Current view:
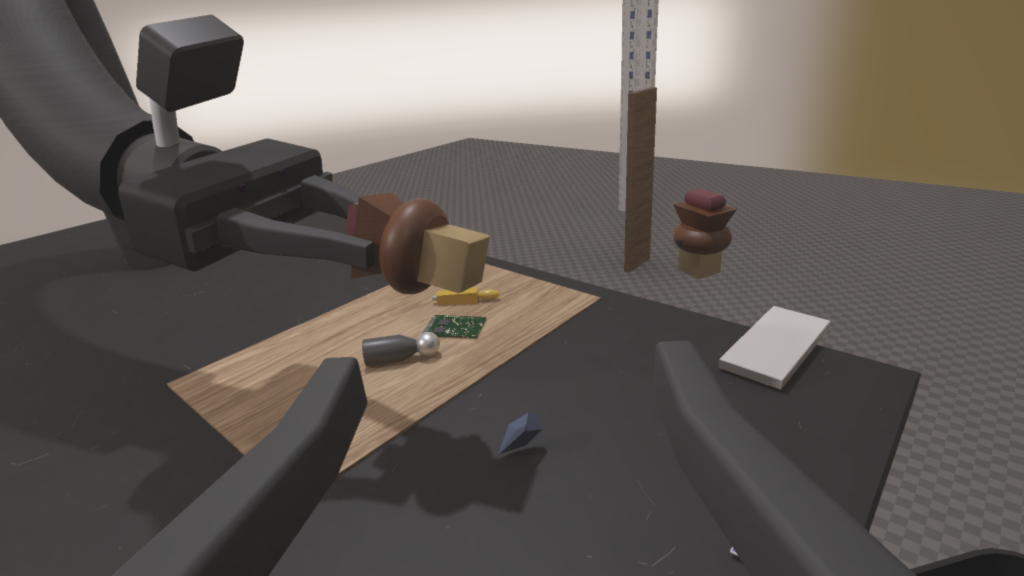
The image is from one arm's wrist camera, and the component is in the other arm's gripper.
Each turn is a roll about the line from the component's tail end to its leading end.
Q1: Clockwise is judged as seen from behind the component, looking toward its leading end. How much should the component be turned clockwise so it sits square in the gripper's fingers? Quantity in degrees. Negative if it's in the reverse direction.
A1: +14
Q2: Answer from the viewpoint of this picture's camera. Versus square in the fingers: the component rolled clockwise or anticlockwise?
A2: clockwise
